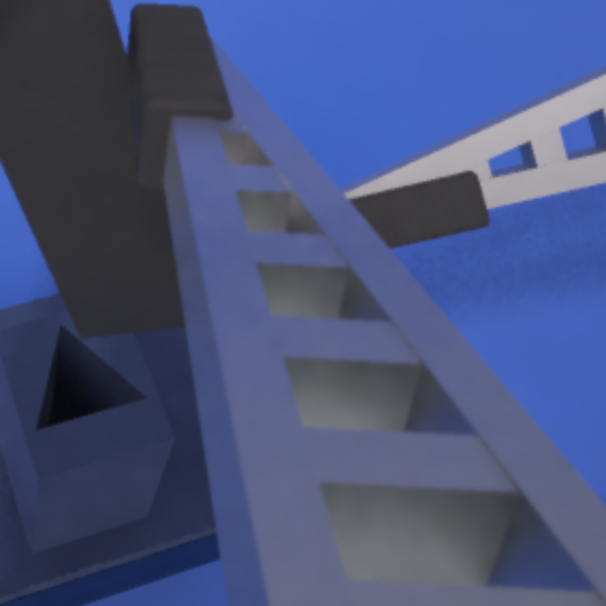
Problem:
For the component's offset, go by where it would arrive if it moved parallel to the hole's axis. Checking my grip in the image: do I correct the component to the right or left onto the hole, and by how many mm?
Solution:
Left, 6.5 mm
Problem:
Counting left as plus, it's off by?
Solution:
-6.5 mm
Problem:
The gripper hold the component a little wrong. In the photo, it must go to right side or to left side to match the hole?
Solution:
Left side
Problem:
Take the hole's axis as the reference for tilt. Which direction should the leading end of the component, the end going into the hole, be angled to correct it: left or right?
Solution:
left
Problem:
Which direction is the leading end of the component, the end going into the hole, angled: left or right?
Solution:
right
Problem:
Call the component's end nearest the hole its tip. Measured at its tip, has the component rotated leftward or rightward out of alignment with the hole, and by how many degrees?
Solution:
Rightward, 20°
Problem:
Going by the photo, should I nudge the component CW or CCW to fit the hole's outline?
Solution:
Nudge it 20° CCW.
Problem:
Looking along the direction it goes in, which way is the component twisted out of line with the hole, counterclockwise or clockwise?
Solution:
It's twisted 20° clockwise out of line.
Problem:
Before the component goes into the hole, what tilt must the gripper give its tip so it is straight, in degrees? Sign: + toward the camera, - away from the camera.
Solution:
-4°
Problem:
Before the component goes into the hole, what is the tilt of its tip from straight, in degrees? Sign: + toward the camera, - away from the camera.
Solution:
+4°
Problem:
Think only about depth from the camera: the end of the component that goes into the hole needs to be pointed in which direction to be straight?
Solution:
Away from the camera
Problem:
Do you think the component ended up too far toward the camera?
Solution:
Yes
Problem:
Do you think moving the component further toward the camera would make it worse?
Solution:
Yes
